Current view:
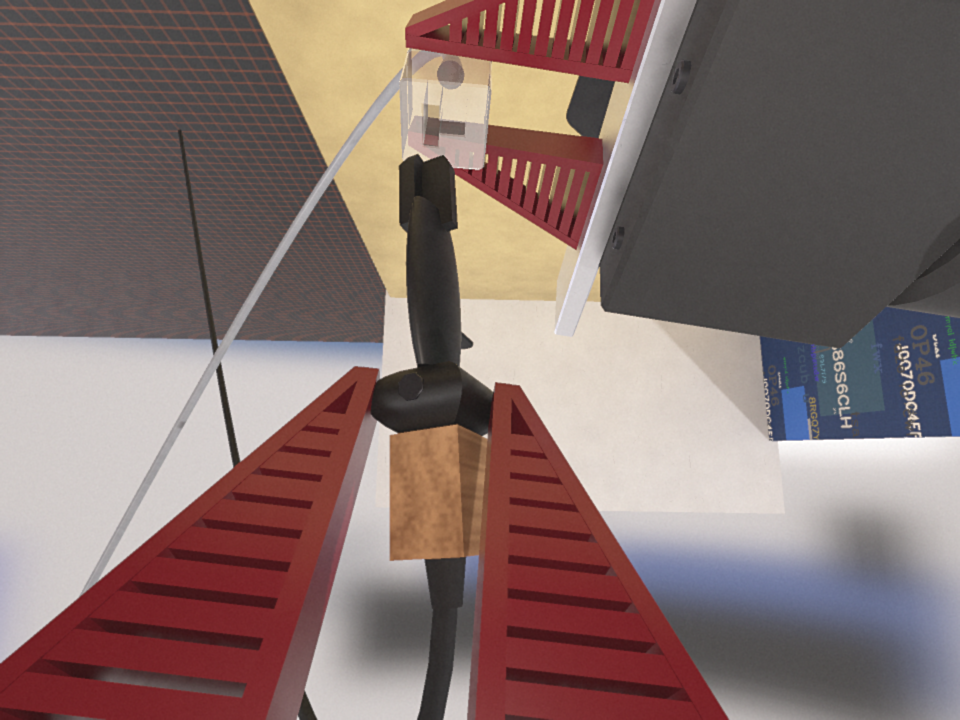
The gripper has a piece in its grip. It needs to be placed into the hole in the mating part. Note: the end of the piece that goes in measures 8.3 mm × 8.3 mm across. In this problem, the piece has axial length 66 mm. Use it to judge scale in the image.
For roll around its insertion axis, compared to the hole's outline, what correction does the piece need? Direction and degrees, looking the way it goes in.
Clockwise 27°

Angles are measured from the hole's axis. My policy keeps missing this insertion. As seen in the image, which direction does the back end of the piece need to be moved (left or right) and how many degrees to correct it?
Left, 8 degrees

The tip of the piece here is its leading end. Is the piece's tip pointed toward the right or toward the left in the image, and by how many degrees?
Toward the left, 8°

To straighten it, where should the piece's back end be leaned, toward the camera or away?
It should be leaned toward the camera.

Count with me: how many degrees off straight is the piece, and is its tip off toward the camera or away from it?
16 degrees, toward the camera.

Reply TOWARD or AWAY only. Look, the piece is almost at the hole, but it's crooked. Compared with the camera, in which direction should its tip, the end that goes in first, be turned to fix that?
AWAY

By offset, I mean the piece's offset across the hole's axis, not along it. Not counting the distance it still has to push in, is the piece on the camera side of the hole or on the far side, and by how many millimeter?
On the camera side, 1.9 mm.

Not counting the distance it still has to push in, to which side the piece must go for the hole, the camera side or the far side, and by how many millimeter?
To the far side, 1.9 mm.

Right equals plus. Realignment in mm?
1.7 mm
